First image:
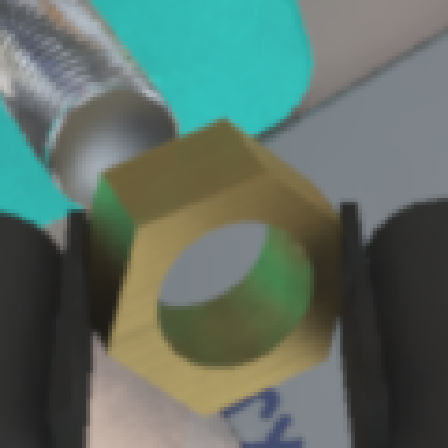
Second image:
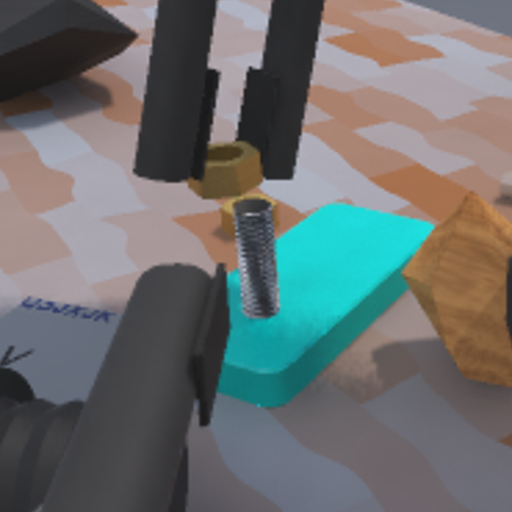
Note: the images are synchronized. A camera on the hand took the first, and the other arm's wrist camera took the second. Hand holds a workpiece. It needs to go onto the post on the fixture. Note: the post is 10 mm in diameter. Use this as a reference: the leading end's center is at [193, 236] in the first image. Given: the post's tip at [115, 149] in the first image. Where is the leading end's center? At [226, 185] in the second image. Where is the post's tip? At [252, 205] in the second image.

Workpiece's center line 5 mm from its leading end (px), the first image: [217, 270]
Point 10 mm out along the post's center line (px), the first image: [157, 209]
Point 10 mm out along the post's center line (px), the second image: [249, 168]
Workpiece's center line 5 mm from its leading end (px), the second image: [223, 167]
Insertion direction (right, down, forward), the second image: [0.03, 0.91, 0.41]
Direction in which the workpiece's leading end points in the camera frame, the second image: [0.07, 0.92, 0.39]
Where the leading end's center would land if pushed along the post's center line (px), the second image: [227, 205]
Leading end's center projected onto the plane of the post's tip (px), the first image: [170, 204]
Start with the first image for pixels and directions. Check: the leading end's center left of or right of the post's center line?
Right
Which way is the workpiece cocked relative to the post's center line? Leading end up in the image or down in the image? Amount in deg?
3° up
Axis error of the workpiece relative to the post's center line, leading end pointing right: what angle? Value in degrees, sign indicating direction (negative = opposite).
-1
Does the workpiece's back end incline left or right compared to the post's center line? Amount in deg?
1° right
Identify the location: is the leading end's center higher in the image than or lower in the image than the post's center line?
Lower
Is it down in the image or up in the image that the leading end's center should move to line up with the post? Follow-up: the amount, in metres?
0.005 m up
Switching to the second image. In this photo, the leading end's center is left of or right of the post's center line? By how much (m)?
0.006 m left
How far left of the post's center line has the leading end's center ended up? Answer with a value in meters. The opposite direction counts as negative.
+0.006
